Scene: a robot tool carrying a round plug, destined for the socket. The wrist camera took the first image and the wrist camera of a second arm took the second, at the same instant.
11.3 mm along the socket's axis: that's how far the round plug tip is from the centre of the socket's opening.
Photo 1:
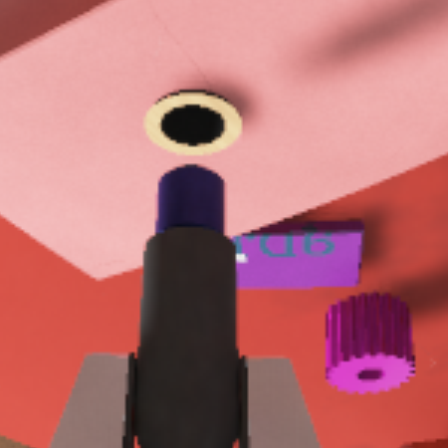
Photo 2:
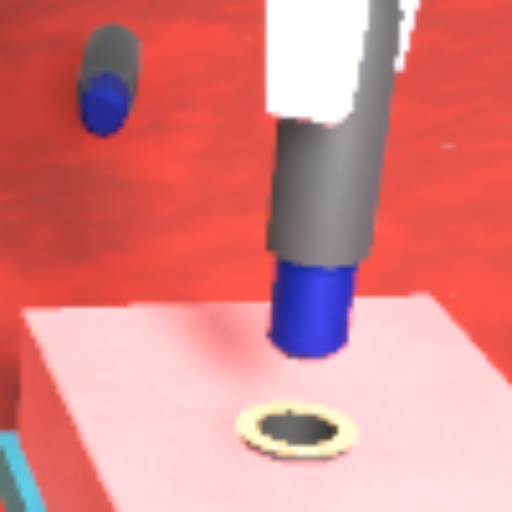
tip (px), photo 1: [191, 177]
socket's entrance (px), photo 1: [193, 125]
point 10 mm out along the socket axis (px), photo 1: [192, 171]
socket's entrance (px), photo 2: [297, 428]
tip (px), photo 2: [305, 350]
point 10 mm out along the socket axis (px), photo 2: [305, 359]
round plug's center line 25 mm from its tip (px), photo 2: [328, 163]
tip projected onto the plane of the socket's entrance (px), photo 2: [296, 428]
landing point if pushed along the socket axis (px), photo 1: [192, 125]
